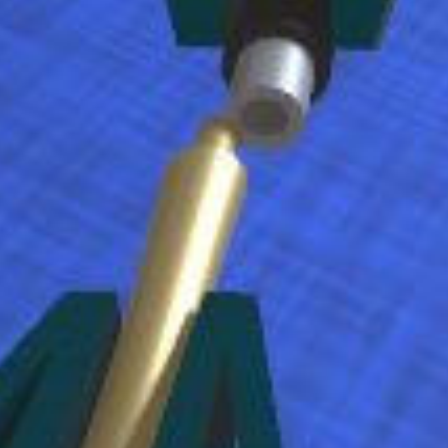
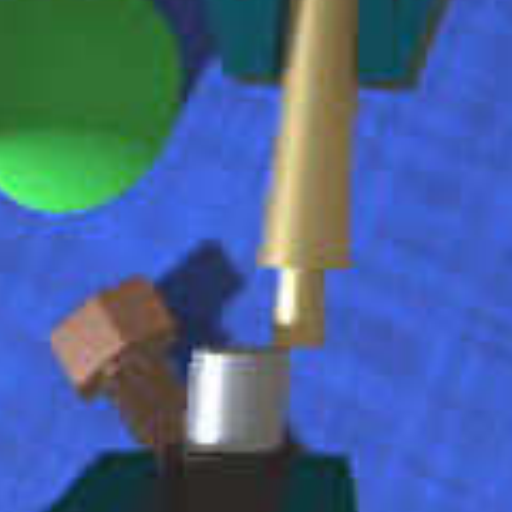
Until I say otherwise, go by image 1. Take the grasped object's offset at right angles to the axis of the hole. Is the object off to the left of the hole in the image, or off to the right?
It's off to the left.
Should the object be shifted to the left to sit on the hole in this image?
No
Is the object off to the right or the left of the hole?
It's off to the left.
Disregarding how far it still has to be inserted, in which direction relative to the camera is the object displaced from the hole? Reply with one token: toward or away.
away
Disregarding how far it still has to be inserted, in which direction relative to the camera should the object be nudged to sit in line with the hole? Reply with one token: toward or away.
toward
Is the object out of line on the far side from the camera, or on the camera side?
On the far side from the camera, 2.1 mm.
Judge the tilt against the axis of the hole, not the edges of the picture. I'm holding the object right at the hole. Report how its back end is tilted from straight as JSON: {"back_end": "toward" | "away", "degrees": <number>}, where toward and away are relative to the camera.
{"back_end": "away", "degrees": 2}
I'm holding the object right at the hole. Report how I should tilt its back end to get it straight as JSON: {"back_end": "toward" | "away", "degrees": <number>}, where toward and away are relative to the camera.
{"back_end": "toward", "degrees": 2}
